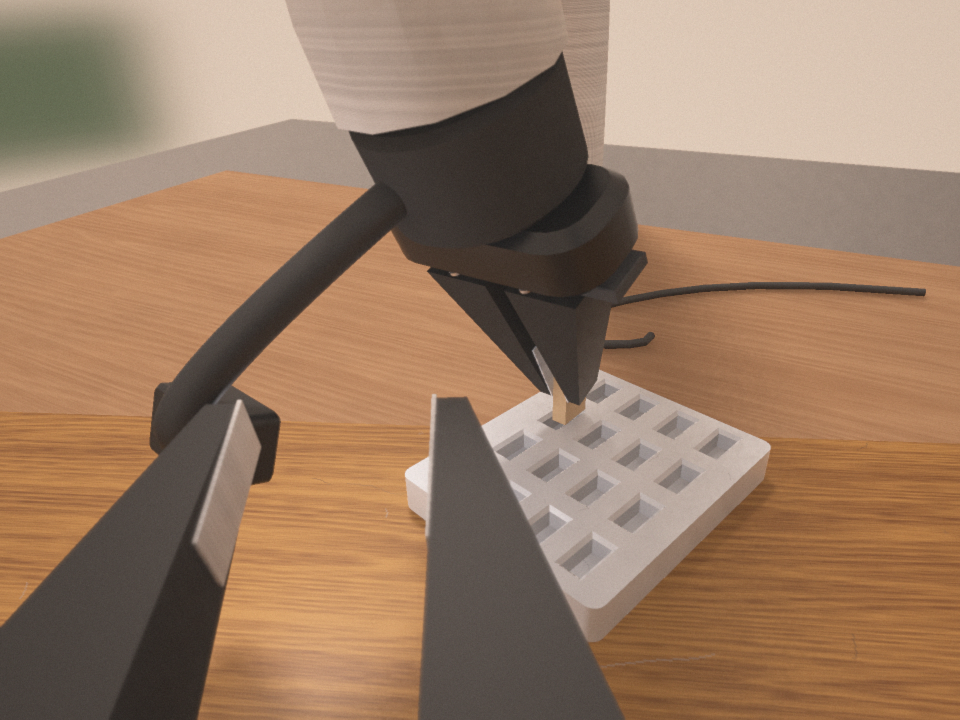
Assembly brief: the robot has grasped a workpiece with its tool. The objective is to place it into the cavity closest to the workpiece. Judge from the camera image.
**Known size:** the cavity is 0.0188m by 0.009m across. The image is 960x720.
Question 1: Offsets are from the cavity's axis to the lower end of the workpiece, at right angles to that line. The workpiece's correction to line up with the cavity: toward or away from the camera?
Away

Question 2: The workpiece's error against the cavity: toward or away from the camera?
Toward

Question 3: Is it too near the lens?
Yes

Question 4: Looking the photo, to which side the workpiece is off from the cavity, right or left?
Right

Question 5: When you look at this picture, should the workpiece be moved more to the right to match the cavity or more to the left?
left

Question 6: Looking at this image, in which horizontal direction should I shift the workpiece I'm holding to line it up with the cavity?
To the left.

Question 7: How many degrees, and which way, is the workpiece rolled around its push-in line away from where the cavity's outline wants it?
5° counterclockwise.

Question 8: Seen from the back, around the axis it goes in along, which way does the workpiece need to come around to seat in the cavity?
Clockwise

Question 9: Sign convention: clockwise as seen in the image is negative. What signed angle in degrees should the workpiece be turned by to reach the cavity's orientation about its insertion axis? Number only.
-5
